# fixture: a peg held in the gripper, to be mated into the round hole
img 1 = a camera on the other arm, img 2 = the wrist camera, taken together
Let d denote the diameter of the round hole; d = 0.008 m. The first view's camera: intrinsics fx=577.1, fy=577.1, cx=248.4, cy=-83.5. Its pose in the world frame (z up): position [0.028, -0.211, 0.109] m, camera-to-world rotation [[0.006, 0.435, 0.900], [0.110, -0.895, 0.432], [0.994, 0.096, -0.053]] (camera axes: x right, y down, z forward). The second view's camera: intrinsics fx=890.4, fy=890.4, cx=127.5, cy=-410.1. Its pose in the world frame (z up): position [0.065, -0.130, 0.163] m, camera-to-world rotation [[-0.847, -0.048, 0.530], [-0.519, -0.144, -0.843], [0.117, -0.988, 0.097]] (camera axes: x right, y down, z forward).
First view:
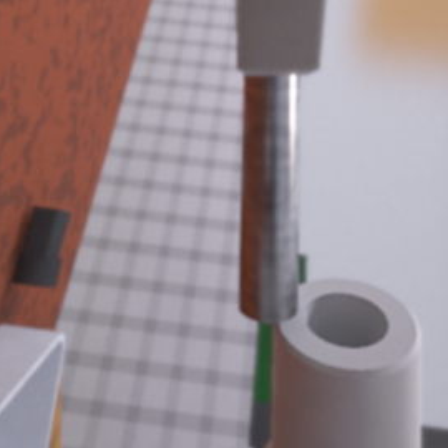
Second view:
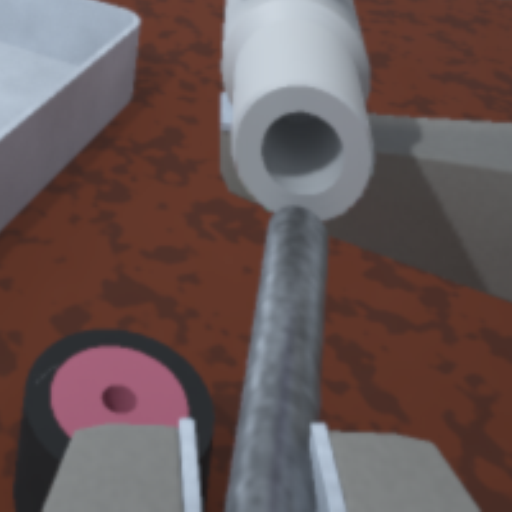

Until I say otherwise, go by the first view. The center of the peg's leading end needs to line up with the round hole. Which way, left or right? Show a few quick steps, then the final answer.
Leading end at [267, 306], round hole at [345, 318]
Gap along the axis ≈ 0.9 mm
Pushed straight in, it lands at [267, 316]
Its miss has a component of 78.3 px left
Scale that way ≈ 10.59 px/mm
Offset = 78.3 / 10.59 = 7.4 mm
Answer: right
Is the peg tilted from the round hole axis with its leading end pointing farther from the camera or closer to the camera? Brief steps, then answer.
If it were straight, the peg would be seen about 58° from end-on
It's seen about 65° from end-on
Its rear end leans 65 - 58 = 7° farther from the camera, so its leading end points closer to the camera
Answer: closer
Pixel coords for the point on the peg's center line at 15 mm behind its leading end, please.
[270, 142]
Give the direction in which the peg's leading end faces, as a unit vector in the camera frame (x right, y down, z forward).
[-0.02, 0.99, -0.15]
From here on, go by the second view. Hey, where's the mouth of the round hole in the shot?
[302, 153]
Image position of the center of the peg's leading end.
[298, 236]
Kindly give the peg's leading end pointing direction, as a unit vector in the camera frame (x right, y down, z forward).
[0.25, 0.04, 0.97]
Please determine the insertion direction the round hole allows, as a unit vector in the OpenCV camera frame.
[0.14, 0.03, 0.99]
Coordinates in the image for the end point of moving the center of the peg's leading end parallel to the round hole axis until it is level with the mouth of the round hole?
[297, 230]
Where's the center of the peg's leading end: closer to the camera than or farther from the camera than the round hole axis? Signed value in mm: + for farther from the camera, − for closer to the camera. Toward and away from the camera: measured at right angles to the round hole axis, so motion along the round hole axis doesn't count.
7.4
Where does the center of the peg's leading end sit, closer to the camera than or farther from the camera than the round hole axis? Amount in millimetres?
7.4 mm farther
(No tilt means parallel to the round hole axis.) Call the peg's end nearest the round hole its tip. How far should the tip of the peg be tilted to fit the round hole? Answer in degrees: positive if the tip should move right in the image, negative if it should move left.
-6°
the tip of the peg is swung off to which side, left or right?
right
